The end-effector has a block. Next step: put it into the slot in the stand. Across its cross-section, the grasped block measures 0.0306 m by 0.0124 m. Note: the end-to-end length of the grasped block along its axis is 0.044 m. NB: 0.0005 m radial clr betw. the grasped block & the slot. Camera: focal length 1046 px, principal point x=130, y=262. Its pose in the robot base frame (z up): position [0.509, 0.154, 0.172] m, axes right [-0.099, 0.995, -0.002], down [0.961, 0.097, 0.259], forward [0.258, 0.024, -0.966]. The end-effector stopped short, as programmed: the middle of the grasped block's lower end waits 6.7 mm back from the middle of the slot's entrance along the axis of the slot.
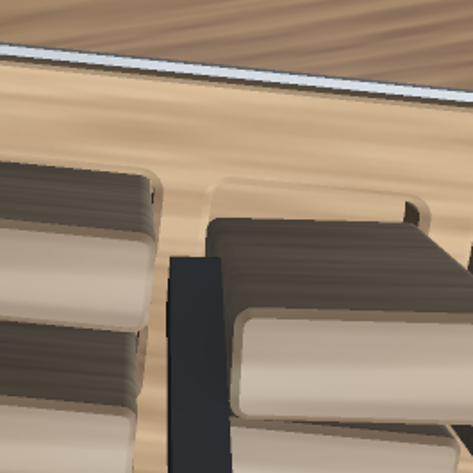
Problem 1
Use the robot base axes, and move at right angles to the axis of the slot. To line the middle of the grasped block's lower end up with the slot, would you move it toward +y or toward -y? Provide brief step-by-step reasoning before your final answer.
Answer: Move to the right ≈ 1.5 mm, along [-0.10, 1.00, 0.00]
Move toward the bottom of the picture ≈ -1.7 mm, along [1.00, 0.10, 0.00]
y: 1.5 × 1.0 + -1.7 × 0.1 = 1.3 mm
Final answer: +y
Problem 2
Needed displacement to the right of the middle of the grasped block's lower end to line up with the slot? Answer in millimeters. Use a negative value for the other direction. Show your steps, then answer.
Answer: Leading end at x=310, y=260, slot at x=313, y=237
Gap along the axis ≈ 6.7 mm
Pushed straight in, it lands at x=302, y=249
Its miss has a component of 9.8 px to the left
Scale that way ≈ 6.66 px/mm
Offset = 9.8 / 6.66 = 1.5 mm
Final answer: 1.5
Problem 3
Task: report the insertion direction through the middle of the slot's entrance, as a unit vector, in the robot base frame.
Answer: [0.00, 0.00, -1.00]
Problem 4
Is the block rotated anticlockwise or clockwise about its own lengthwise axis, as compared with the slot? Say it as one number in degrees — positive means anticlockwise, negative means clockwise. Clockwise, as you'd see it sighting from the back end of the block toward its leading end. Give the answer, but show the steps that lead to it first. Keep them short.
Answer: Across its leading end, its midline runs from x=210, y=257 to x=409, y=263
Matched to the slot, that would run from x=211, y=250 to x=408, y=270
So it's rolled about 4° anticlockwise
Final answer: 4
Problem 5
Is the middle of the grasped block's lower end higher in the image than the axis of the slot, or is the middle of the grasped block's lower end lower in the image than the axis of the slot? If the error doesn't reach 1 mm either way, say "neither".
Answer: Lower
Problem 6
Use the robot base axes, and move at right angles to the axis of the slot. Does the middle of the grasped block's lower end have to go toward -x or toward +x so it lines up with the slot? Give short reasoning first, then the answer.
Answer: Move to the right ≈ 1.5 mm, along [-0.10, 1.00, 0.00]
Move toward the bottom of the picture ≈ -1.7 mm, along [1.00, 0.10, 0.00]
x: 1.5 × -0.1 + -1.7 × 1.0 = -1.8 mm
Final answer: -x
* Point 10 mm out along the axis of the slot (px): x=324, y=254
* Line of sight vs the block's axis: 18°
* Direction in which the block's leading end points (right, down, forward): [0.00, -0.26, 0.97]
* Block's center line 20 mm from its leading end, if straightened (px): x=336, y=301
